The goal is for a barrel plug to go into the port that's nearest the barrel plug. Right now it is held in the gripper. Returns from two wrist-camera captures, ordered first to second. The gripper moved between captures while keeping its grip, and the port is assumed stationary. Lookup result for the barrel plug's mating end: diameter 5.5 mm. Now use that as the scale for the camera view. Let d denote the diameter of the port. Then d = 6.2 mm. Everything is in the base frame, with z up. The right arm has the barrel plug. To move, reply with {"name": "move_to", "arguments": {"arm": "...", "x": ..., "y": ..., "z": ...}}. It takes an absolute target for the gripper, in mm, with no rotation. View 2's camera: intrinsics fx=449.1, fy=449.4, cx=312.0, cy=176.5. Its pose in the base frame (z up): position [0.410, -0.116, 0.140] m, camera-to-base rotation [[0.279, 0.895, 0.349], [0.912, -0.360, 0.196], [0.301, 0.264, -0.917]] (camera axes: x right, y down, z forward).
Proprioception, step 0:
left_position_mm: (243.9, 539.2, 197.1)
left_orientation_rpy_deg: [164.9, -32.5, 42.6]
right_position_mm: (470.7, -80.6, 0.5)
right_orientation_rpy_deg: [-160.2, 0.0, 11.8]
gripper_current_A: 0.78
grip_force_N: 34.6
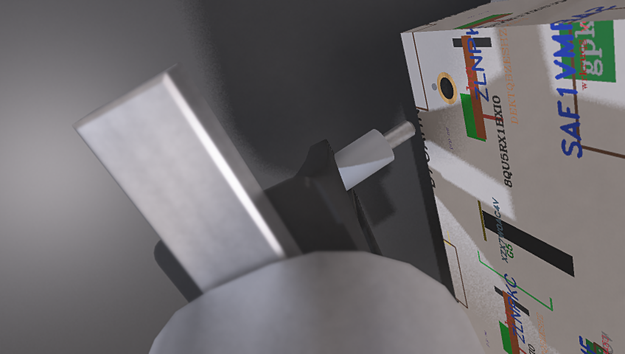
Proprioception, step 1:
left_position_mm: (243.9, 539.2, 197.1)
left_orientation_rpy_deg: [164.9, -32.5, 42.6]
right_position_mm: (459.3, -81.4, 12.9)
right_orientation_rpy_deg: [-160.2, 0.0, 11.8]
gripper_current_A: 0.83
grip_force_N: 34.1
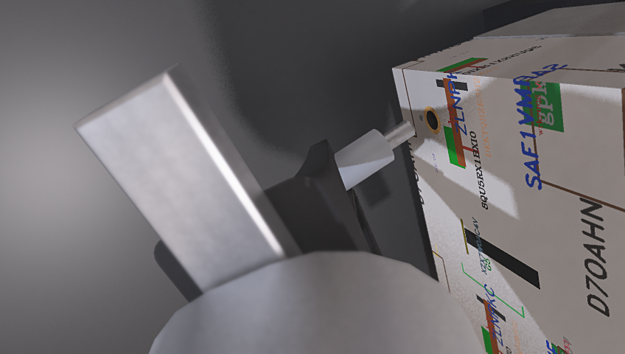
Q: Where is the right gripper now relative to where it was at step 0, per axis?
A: (-11.4, -0.8, 12.4)
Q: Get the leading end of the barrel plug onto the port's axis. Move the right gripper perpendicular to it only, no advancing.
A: {"name": "move_to", "arguments": {"arm": "right", "x": 458.0, "y": -81.4, "z": 18.1}}
